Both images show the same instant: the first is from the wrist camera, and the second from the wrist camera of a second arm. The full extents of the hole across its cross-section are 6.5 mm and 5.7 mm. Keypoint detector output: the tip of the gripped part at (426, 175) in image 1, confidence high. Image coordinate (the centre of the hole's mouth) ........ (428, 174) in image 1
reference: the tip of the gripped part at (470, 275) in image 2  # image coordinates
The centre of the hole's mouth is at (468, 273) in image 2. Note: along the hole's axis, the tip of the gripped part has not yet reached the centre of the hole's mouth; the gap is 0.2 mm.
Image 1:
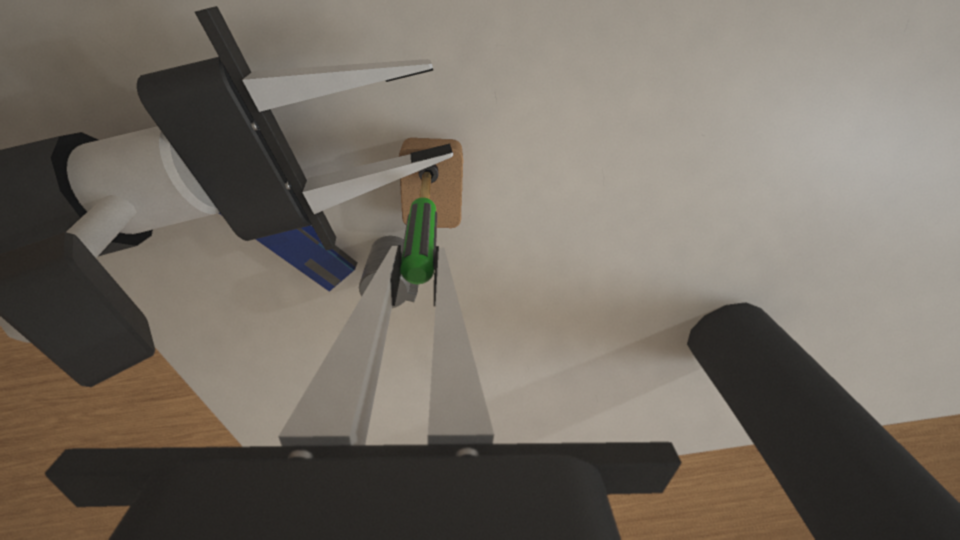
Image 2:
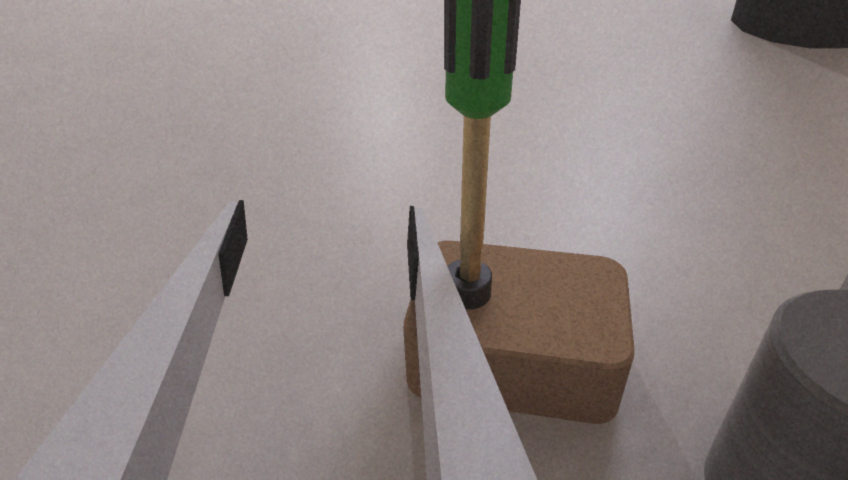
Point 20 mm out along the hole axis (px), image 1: (426, 186)
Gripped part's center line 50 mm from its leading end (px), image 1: (423, 210)
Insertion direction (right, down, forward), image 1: [-0.07, -0.56, 0.83]
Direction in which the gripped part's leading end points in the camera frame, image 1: [-0.08, -0.56, 0.82]
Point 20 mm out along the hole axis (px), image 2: (469, 209)
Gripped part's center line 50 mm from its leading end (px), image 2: (478, 88)
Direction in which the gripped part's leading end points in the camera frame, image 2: [0.01, 0.79, 0.62]
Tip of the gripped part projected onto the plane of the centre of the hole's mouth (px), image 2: (470, 276)
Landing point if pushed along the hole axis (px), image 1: (426, 175)
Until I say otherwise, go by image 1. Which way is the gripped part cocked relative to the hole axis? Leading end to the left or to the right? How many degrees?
Left, 1 deg
